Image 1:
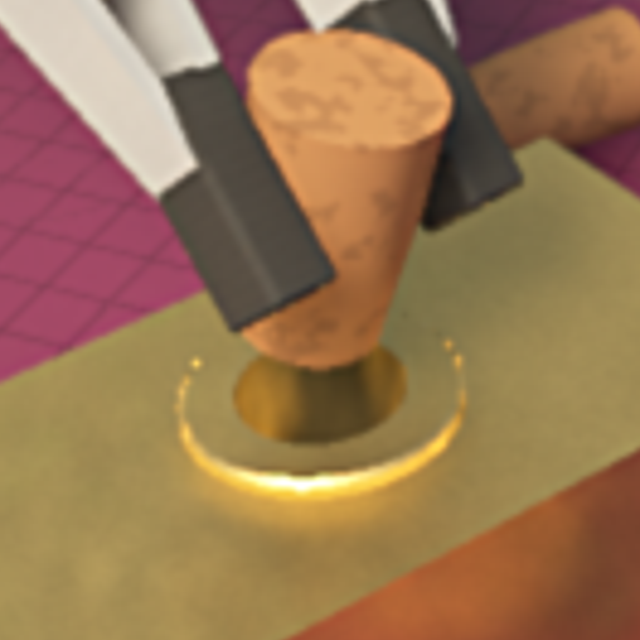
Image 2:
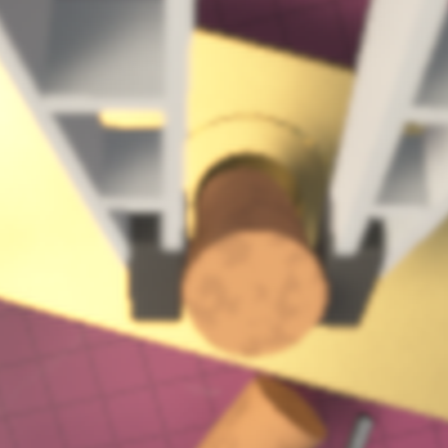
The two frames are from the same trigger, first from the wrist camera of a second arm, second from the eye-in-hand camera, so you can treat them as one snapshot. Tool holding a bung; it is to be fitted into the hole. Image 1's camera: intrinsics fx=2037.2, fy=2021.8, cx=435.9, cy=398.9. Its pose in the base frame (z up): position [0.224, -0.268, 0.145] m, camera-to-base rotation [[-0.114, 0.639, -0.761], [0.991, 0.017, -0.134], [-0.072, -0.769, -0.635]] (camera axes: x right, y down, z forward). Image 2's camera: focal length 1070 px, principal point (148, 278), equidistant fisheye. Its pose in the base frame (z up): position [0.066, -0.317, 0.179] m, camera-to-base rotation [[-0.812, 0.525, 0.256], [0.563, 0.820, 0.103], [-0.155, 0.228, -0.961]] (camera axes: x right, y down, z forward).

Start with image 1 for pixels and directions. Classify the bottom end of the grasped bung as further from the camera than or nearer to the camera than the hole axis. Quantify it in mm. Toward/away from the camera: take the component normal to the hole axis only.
0 mm
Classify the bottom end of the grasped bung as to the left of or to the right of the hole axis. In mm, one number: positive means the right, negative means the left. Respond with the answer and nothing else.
0
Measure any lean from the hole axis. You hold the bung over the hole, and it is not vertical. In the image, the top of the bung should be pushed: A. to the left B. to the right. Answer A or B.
A
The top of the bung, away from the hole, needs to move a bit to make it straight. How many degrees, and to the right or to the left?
14° to the left
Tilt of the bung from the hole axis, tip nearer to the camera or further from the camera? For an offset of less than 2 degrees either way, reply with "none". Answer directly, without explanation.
further
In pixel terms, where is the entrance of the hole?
(320, 387)
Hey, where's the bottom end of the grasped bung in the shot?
(308, 317)
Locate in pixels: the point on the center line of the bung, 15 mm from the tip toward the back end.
(333, 180)
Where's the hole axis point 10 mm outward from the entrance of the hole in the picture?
(307, 297)
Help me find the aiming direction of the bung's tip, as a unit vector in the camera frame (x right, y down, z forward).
[-0.18, 0.72, 0.67]
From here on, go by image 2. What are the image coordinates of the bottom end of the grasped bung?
(243, 213)
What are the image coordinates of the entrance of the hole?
(246, 206)
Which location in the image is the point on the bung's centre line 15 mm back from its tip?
(249, 261)
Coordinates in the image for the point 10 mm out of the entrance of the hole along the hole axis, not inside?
(241, 218)
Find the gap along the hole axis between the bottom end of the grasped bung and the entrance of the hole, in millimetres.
8
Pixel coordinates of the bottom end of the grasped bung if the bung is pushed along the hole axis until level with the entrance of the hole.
(246, 204)
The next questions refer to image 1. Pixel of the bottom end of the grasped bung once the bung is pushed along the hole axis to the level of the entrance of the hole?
(318, 386)
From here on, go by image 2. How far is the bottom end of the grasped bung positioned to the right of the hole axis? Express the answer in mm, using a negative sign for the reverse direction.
0
